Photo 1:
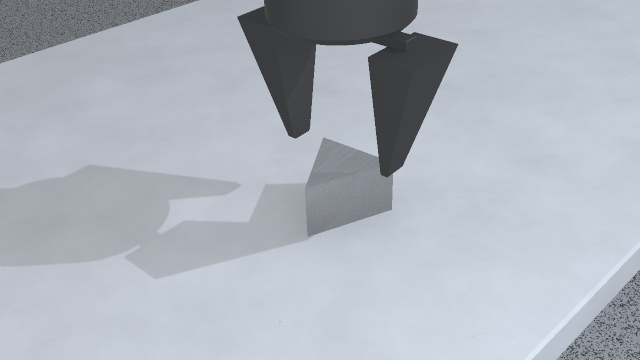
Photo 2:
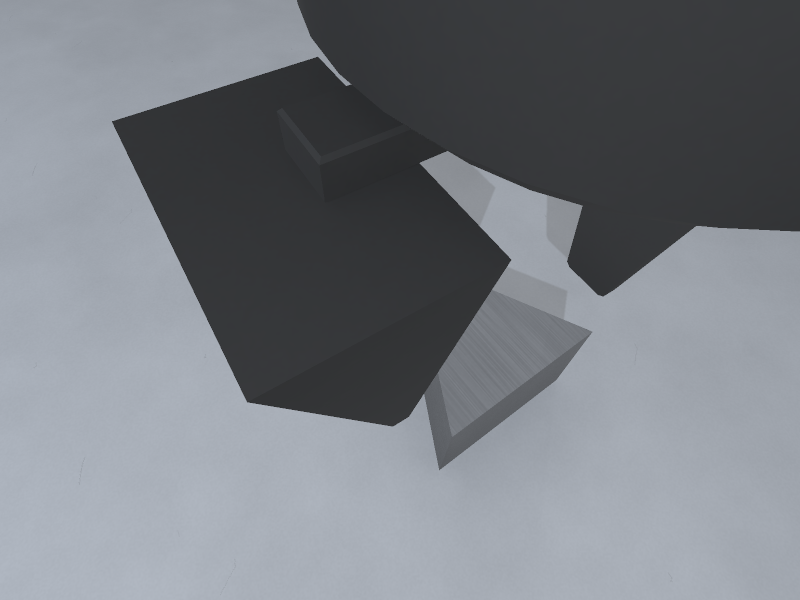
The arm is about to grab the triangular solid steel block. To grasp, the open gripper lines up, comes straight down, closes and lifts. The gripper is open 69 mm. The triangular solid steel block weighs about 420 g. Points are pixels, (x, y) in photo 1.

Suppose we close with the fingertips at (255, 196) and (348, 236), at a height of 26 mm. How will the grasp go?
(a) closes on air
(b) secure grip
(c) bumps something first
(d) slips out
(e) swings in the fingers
a
